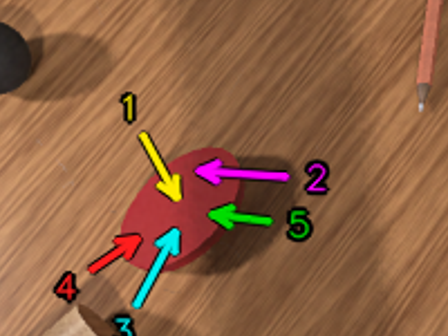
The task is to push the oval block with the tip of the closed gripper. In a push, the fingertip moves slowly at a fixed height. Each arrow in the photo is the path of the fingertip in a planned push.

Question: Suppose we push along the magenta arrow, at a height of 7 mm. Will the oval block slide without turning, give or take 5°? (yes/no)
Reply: no
